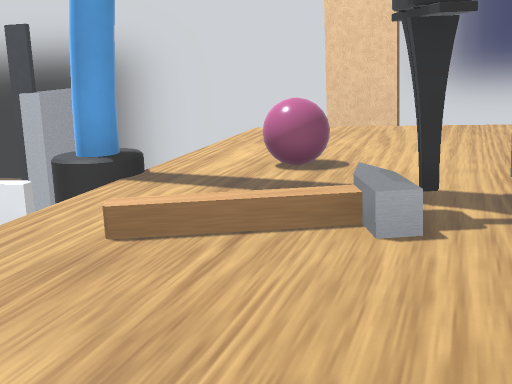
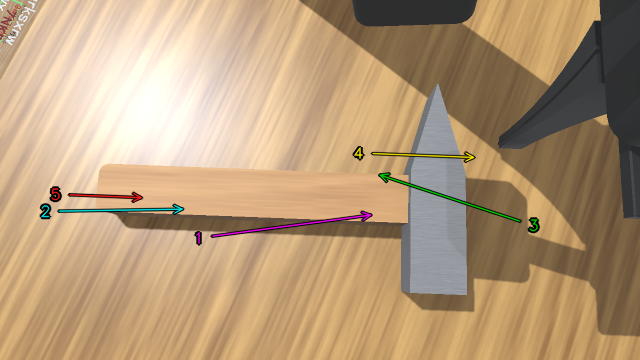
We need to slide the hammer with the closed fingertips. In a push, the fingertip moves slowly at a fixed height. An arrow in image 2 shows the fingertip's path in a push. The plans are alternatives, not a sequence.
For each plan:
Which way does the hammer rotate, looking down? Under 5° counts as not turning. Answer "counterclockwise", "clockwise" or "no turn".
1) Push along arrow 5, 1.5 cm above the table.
no turn
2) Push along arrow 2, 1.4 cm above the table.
no turn
